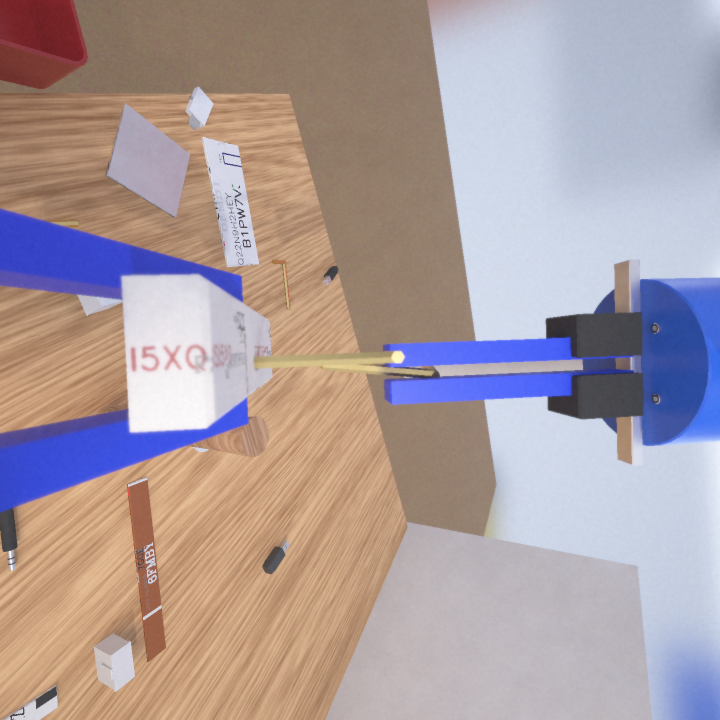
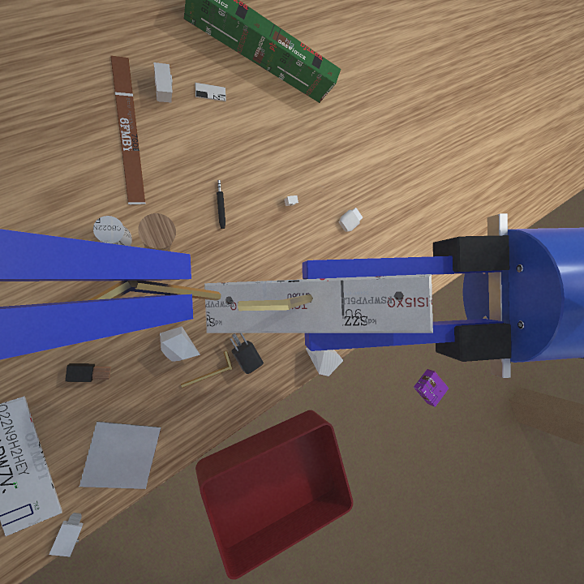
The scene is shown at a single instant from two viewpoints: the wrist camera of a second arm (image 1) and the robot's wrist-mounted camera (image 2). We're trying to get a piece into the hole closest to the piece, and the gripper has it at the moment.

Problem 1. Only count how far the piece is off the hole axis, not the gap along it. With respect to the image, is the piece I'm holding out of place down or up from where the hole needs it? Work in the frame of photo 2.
up

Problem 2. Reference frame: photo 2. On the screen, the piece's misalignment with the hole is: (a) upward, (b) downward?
(a) upward

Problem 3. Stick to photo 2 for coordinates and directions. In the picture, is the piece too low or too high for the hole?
It's too high in the picture.

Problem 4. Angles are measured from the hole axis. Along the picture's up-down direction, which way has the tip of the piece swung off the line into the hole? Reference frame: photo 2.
Downward

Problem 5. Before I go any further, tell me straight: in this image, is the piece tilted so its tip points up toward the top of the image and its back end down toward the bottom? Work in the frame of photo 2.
No

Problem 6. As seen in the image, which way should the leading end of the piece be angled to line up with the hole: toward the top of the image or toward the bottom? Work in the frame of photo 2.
top

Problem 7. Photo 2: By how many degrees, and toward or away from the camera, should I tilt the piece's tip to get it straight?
7.9 degrees, away from the camera.

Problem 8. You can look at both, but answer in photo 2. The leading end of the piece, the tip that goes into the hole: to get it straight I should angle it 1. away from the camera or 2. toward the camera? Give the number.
1

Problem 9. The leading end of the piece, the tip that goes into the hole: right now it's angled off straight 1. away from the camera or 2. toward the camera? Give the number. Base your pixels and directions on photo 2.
2

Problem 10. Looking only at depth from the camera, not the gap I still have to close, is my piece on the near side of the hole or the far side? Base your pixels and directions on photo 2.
It's on the near side.

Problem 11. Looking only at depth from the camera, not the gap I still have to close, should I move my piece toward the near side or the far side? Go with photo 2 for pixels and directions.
Toward the far side.
